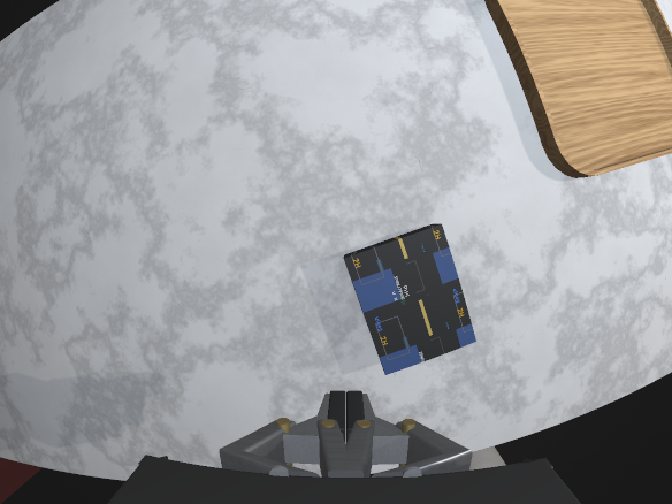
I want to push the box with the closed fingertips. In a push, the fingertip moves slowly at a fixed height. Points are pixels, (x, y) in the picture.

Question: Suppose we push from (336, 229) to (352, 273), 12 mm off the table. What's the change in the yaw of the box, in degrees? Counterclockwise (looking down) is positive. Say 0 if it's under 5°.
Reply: 14
